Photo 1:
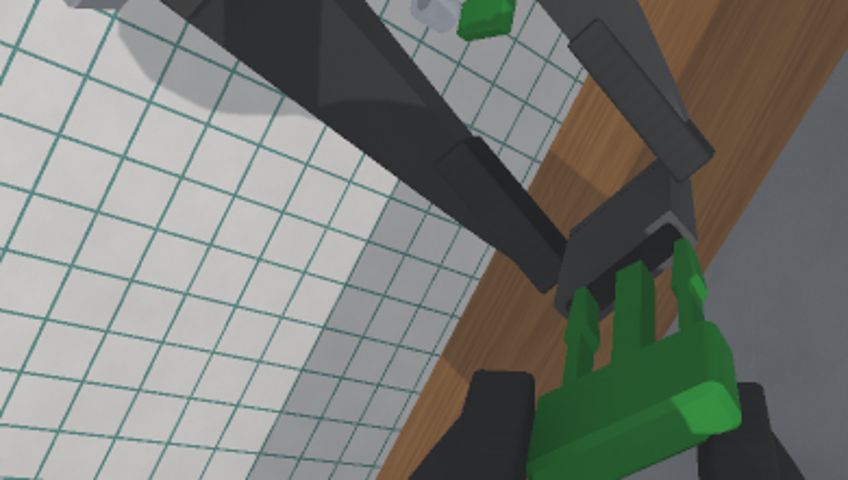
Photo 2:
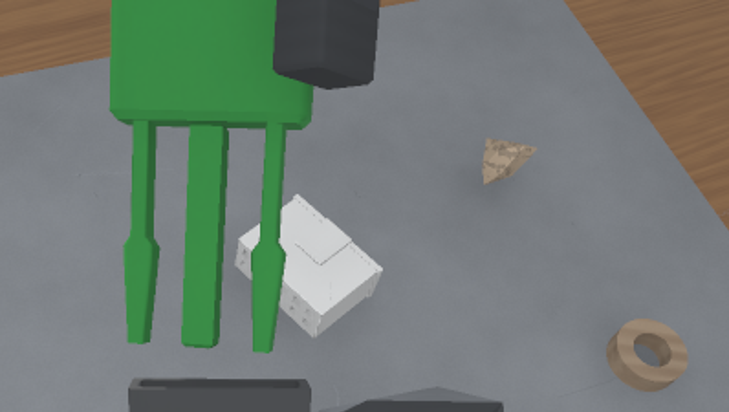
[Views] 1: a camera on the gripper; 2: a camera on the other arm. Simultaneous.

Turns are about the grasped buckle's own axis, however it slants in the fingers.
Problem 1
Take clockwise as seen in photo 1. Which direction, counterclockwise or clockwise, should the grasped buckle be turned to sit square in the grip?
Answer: Clockwise

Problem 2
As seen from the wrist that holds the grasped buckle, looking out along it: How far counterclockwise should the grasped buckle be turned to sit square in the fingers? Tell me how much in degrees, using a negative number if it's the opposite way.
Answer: -31.9

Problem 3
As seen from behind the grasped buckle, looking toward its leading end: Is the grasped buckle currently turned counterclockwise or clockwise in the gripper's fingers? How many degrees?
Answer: Counterclockwise, 31.9°

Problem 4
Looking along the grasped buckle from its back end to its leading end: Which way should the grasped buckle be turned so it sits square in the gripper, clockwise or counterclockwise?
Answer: Clockwise
